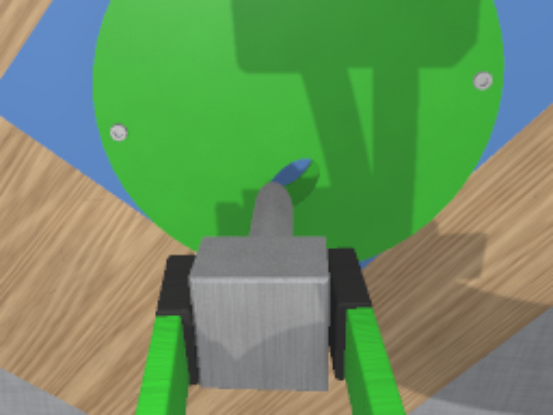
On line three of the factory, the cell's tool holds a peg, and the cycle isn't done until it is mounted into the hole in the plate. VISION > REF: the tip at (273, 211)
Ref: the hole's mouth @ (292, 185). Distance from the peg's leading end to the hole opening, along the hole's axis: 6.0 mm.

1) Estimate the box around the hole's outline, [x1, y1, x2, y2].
[265, 158, 319, 210]
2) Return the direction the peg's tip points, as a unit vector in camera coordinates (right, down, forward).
[0.10, -0.39, 0.91]
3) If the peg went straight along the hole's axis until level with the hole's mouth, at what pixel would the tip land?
(273, 204)
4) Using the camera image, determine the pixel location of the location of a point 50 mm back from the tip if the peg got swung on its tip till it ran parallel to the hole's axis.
(281, 287)
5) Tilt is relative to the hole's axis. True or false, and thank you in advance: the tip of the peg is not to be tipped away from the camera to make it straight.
True
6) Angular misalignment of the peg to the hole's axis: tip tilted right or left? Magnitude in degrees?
right, 5°
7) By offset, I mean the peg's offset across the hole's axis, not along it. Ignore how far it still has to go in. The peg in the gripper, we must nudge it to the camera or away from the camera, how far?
To the camera, 7.3 mm.
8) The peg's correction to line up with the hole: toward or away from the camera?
Toward
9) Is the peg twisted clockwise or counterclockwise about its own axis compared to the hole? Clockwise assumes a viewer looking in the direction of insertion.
counterclockwise
